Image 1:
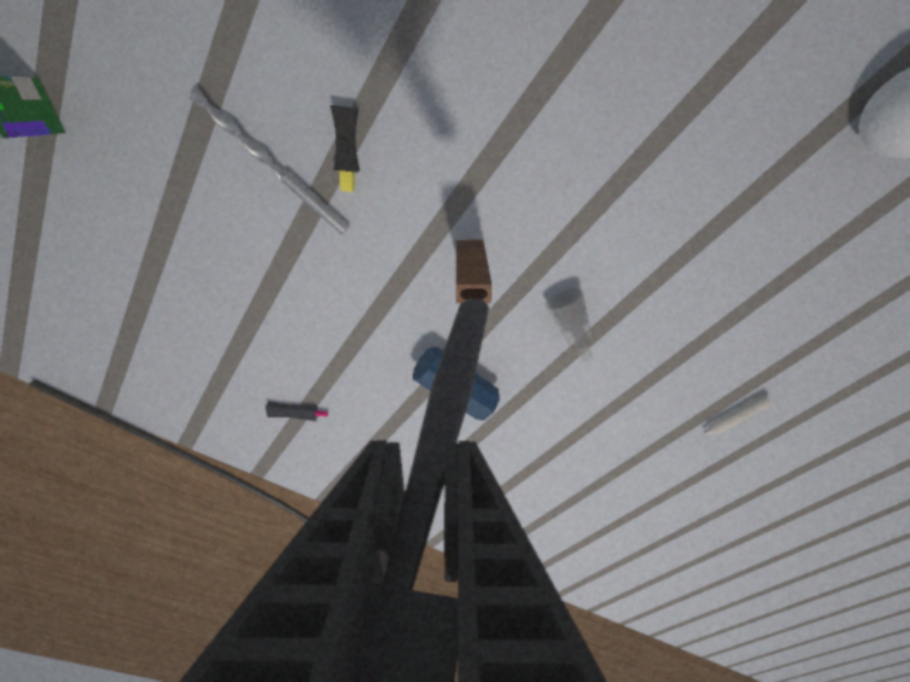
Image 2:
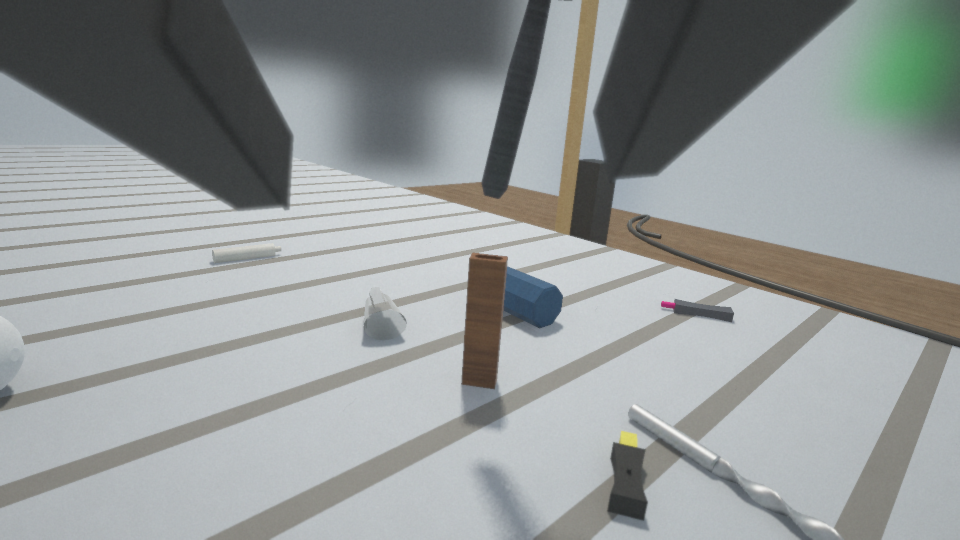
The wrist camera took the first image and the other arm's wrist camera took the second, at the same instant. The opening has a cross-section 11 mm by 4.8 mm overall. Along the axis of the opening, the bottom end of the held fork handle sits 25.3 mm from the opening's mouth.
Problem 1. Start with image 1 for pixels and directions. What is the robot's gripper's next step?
Swing the held fork handle's rear end 9.5° right, pivoting on its leading end. Turn it 2.2° clockwise, as seen from its rear end. Shift the held fork handle 9.5 mm away from the camera. Then push it straight in.
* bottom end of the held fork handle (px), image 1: (475, 301)
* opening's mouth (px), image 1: (473, 294)
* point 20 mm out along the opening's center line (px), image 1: (475, 319)
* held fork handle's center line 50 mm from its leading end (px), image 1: (445, 409)
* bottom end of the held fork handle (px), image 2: (491, 196)
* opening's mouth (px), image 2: (488, 257)
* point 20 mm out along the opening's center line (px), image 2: (492, 206)
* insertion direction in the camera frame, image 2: [-0.07, 0.95, 0.32]
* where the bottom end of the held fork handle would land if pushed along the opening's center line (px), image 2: (486, 264)
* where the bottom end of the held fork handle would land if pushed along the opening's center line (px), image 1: (472, 271)
